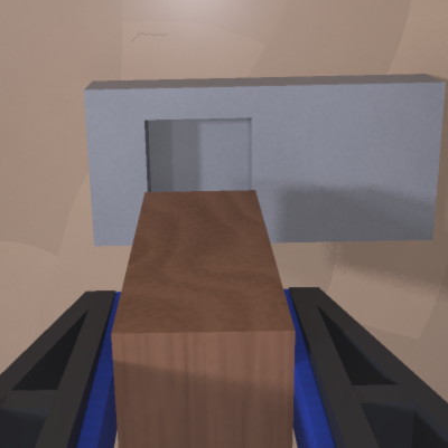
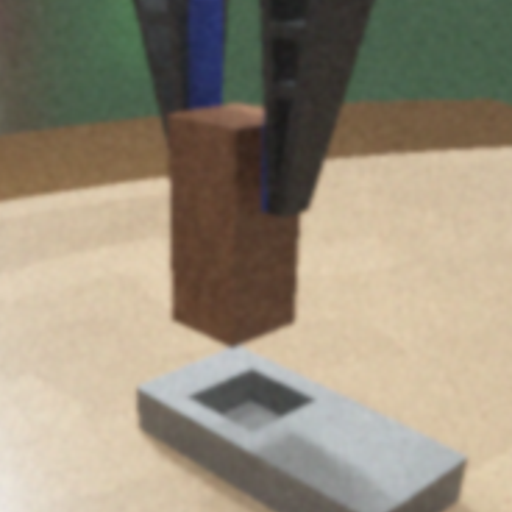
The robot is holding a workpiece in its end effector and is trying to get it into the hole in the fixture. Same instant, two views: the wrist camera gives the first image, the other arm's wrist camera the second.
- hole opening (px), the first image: [199, 170]
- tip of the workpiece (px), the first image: [201, 242]
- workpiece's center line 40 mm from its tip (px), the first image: [204, 400]
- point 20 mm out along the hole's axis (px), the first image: [199, 206]
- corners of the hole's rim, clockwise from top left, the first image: [144, 120], [252, 117], [251, 218], [148, 220]
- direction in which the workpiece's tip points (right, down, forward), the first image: [0.01, -0.26, 0.97]
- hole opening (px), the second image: [252, 398]
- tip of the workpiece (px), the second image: [233, 321]
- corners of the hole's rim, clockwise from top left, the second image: [186, 396], [251, 368], [317, 400], [252, 432]
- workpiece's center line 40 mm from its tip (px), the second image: [236, 123]
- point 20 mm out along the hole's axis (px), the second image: [254, 312]
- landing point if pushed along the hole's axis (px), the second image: [231, 408]
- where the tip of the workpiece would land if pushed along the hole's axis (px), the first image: [200, 200]
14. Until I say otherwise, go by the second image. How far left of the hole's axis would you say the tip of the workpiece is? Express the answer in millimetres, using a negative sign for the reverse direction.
4.3
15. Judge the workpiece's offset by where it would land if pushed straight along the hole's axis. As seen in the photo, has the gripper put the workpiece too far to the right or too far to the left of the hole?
It has put it too far to the left.
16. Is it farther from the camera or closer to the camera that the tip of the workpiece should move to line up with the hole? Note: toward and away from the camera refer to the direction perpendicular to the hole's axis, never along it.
farther
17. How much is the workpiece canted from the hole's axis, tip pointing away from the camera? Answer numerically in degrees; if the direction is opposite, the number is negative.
0
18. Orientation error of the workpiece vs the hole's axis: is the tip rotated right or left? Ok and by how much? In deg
0 degrees
